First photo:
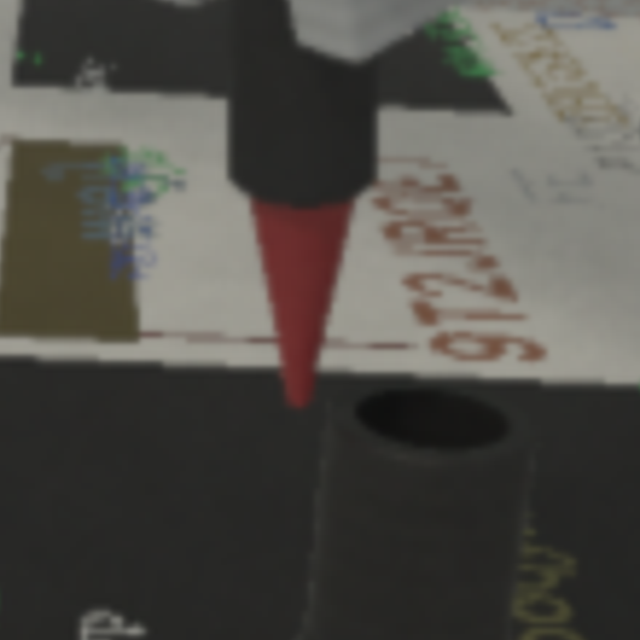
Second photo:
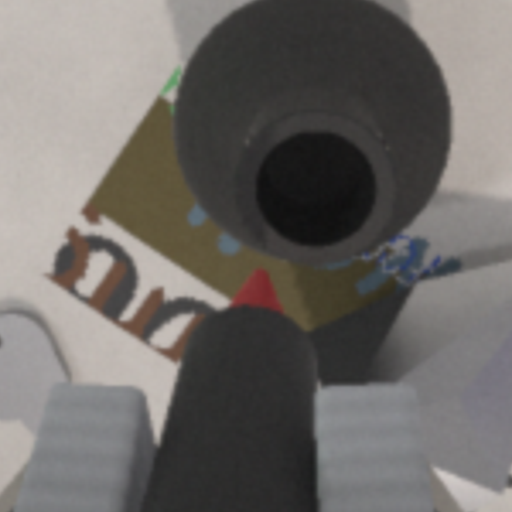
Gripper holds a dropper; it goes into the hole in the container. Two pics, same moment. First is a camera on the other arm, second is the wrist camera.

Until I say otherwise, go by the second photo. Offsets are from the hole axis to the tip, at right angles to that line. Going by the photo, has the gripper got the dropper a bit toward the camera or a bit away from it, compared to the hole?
A bit away from the camera, 11.0 mm.
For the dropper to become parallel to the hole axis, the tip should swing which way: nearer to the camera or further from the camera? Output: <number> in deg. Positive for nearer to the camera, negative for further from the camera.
-5
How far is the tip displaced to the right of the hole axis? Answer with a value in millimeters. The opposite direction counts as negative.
-6.0
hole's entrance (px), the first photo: (432, 418)
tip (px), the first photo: (299, 401)
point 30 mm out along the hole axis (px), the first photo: (469, 99)
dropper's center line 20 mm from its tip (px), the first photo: (302, 193)
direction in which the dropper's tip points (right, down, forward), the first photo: [-0.01, 0.89, 0.45]
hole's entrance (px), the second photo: (316, 189)
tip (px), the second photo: (260, 275)
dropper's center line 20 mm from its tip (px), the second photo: (250, 354)
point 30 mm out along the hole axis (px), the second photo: (320, 268)
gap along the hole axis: 1.3 mm
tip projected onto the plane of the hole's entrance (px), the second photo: (260, 272)
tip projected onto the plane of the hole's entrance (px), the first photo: (298, 414)
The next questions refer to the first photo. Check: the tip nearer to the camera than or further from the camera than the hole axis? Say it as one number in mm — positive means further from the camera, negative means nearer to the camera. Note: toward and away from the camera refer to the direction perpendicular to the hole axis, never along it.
-2.3
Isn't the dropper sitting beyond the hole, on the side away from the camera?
No
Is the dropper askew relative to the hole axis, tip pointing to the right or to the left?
right
